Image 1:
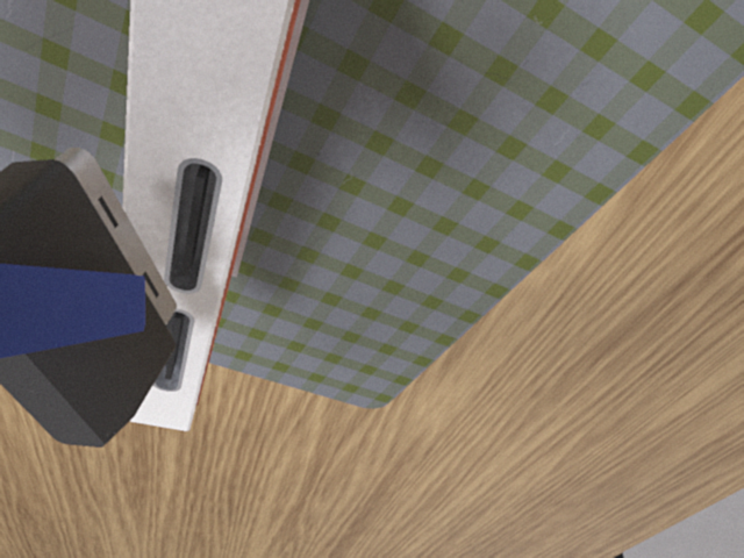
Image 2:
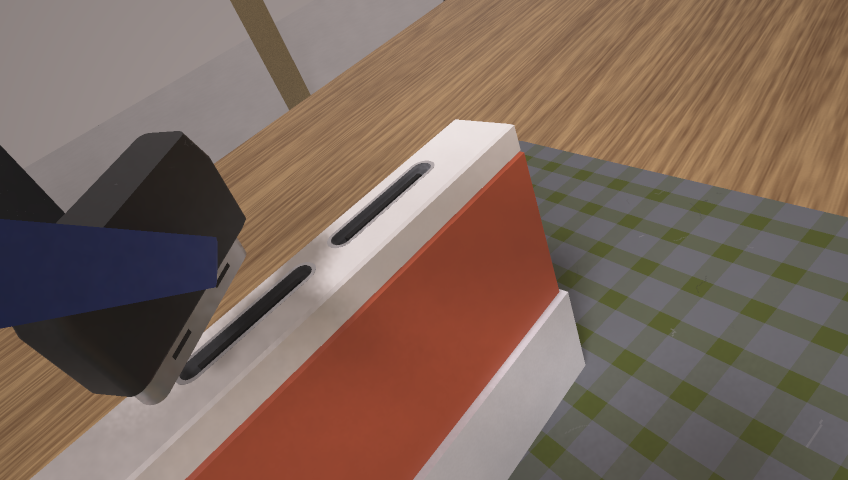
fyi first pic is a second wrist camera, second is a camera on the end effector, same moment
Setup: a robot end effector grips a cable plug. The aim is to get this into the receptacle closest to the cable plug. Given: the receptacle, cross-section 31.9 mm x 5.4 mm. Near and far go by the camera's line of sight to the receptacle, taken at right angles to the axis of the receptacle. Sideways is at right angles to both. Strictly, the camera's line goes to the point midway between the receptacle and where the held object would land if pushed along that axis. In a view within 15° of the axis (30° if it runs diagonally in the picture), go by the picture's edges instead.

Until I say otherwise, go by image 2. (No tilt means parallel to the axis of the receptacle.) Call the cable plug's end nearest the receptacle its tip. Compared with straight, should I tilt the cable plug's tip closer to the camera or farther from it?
Closer to the camera.

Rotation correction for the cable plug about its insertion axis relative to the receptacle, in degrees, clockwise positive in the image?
+30

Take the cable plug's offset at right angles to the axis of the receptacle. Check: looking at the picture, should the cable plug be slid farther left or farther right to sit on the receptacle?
Farther right

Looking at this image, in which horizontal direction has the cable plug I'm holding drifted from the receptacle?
To the left.

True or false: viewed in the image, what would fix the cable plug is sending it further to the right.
True

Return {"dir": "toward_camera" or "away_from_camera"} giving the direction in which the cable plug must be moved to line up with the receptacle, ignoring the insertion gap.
{"dir": "away_from_camera"}
